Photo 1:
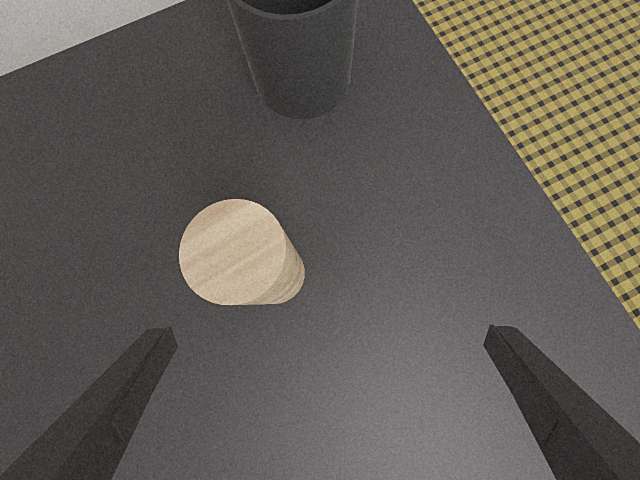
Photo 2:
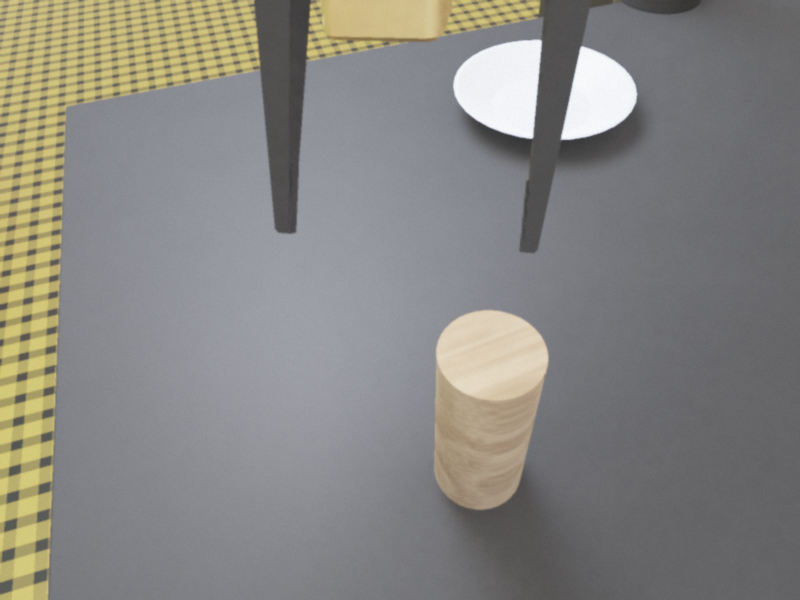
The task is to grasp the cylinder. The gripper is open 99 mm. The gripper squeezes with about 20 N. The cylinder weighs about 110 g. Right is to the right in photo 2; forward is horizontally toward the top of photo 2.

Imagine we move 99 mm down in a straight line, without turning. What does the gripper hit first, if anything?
Nothing
